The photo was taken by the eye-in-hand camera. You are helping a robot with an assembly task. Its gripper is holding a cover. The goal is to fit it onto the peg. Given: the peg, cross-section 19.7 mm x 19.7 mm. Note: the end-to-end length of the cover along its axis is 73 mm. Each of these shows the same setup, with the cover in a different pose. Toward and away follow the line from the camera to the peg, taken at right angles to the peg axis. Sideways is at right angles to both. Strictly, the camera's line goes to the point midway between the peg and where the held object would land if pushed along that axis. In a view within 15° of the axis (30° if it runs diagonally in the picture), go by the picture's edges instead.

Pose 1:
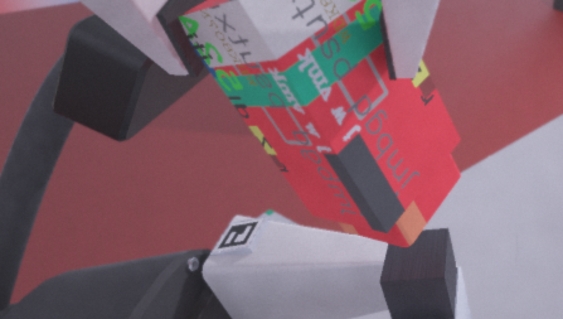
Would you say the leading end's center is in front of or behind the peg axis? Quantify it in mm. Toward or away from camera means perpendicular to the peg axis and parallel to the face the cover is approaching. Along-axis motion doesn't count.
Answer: 0.5 mm behind
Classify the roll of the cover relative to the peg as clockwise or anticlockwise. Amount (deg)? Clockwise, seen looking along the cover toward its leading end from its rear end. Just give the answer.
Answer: 30.7° clockwise
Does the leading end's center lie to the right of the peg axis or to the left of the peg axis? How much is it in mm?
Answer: 0.2 mm right
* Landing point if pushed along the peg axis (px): [415, 252]

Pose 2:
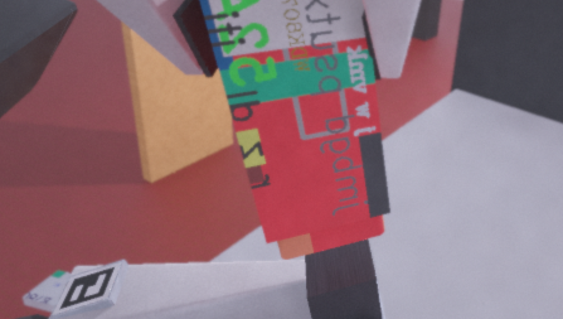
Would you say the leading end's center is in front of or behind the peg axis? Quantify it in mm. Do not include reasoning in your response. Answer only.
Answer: 4.6 mm behind
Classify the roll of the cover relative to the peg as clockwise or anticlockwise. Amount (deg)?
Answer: 0.6° anticlockwise
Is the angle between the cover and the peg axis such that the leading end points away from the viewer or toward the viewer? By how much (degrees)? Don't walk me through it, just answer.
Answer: 1.1° toward
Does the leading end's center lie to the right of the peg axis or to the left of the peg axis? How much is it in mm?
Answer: 0.0 mm
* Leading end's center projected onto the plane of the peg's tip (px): [337, 251]

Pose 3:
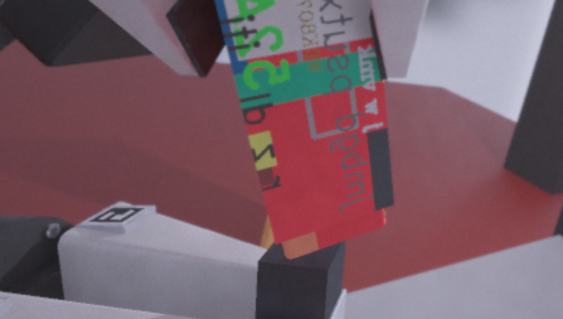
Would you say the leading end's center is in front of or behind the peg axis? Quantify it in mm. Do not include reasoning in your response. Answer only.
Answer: 1.4 mm behind
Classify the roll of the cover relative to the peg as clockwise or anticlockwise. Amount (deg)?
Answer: 29.2° anticlockwise
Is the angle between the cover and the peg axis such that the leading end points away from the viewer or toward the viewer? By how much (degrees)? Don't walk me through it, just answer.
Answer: 16.1° away
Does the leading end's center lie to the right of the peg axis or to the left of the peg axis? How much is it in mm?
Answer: 5.7 mm right
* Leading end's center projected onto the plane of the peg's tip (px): [325, 244]

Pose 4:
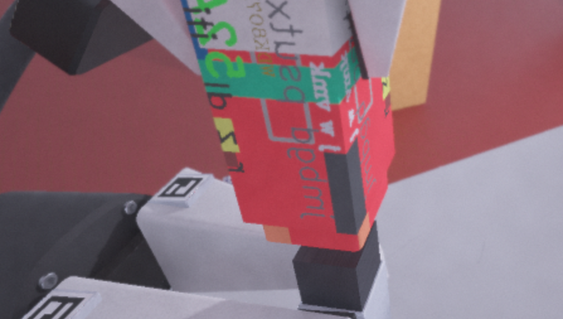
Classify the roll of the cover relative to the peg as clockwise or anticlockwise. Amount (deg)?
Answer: 0.0°
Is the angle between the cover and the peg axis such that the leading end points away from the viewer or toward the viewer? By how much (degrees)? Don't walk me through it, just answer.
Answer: 0.0°
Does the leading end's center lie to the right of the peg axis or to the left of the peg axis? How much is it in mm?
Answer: 0.2 mm left
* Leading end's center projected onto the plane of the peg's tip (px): [335, 239]

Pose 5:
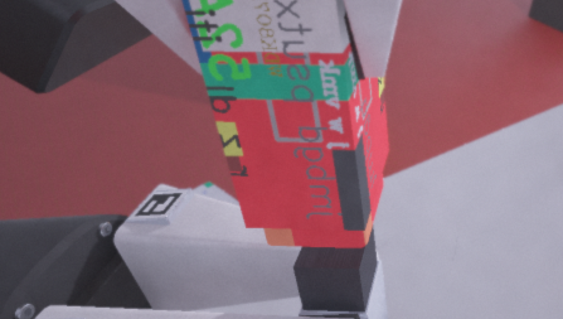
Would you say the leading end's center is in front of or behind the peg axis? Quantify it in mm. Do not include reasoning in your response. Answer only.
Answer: 0.0 mm
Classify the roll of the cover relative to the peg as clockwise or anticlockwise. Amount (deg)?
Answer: 0.0°
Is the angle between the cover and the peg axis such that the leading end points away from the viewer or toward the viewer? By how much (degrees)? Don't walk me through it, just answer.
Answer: 0.0°
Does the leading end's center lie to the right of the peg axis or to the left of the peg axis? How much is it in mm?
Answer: 0.0 mm
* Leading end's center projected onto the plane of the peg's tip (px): [335, 242]

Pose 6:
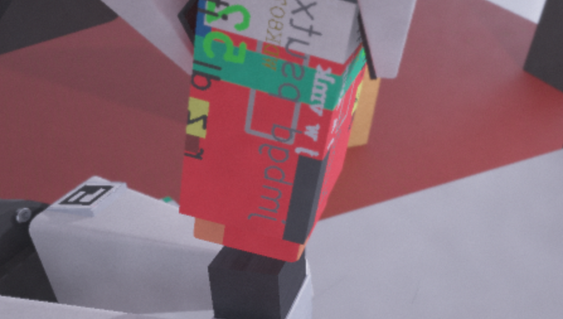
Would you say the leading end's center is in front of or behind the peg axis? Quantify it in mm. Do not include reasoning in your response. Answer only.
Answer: 0.4 mm behind
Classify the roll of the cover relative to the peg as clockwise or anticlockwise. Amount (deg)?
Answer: 1.7° anticlockwise
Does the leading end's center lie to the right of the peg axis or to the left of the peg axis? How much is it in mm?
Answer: 2.4 mm right
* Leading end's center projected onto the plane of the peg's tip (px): [267, 243]

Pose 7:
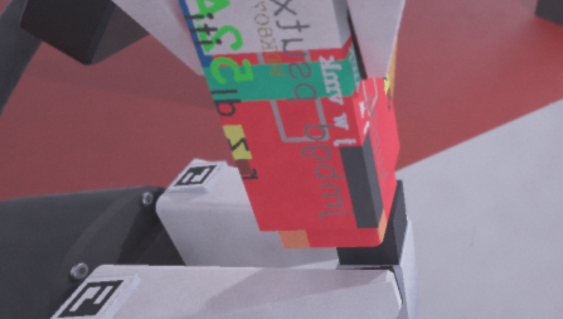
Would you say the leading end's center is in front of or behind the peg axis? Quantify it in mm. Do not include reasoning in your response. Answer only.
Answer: 10.2 mm in front
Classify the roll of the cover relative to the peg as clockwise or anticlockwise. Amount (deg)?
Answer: 0.0°
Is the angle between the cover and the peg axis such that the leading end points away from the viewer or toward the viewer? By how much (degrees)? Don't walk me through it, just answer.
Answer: 0.9° toward
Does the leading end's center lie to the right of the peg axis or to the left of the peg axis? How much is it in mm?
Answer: 7.9 mm left
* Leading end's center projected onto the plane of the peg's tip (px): [346, 226]
